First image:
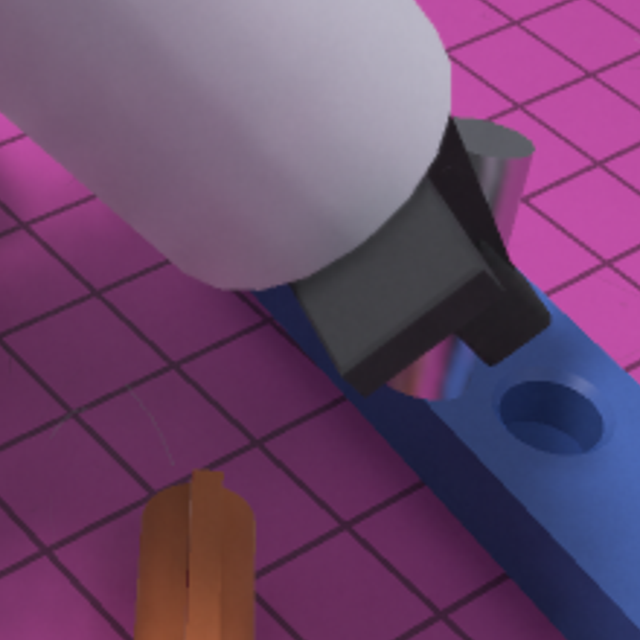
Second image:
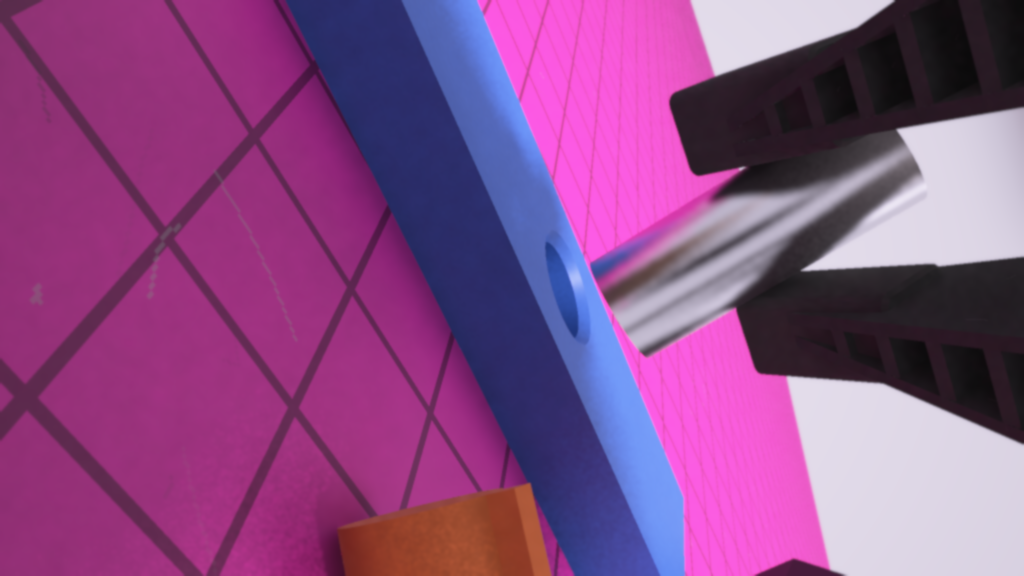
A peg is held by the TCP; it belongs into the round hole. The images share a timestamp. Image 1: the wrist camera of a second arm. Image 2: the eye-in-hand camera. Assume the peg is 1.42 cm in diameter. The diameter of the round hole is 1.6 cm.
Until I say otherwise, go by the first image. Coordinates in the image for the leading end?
[420, 375]
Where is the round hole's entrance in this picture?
[553, 410]
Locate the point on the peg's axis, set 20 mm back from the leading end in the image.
[453, 250]
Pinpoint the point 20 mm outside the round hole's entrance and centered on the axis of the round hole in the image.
[588, 312]
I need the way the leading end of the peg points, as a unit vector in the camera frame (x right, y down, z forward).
[-0.16, 0.87, 0.46]
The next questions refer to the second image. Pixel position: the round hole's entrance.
[568, 287]
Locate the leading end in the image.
[619, 310]
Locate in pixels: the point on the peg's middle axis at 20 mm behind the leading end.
[760, 226]
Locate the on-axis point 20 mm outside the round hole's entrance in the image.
[691, 250]
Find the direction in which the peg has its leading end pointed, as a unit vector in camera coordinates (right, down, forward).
[-0.83, 0.52, 0.21]
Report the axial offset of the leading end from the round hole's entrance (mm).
12.0 mm
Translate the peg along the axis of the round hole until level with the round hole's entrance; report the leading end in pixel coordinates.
[532, 334]
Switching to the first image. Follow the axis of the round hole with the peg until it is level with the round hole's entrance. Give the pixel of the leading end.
[403, 433]
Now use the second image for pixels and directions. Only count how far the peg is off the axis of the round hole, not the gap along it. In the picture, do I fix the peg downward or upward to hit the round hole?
Fix it upward in the picture.
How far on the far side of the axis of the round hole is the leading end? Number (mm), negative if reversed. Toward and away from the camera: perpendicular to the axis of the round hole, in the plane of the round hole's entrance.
-24.4
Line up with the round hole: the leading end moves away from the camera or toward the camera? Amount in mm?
away, 24.4 mm
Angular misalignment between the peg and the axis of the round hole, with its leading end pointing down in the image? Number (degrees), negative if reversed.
+15
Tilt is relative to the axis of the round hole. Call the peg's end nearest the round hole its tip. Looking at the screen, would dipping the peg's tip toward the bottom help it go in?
No
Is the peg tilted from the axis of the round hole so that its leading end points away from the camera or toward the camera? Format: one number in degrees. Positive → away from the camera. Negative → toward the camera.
-5
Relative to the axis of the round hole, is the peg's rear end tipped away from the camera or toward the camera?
away
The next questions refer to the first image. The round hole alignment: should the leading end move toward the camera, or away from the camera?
away
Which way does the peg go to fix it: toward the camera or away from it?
Away from the camera, 14.9 mm.
